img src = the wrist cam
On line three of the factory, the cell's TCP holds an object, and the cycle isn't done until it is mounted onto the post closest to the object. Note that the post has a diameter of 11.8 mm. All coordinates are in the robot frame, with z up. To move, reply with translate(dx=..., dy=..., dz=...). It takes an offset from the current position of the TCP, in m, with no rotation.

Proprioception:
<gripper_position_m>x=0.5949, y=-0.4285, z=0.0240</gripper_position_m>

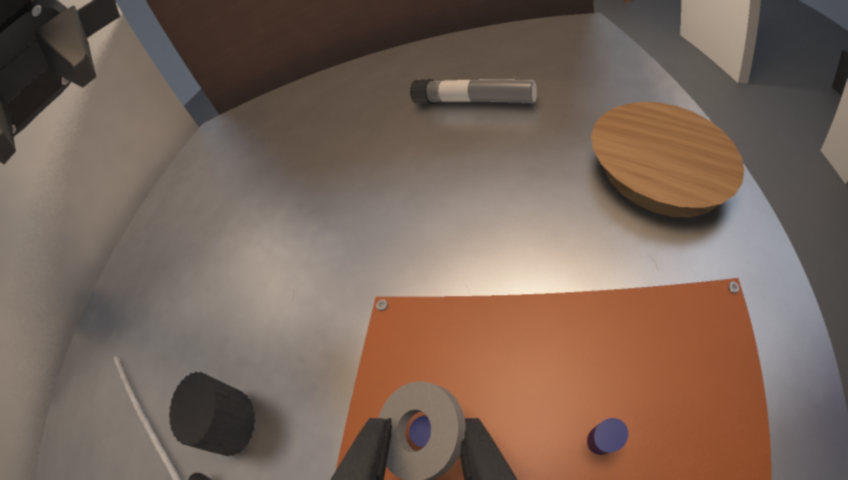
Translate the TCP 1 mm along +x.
translate(dx=0.0010, dy=0.0000, dz=0.0000)
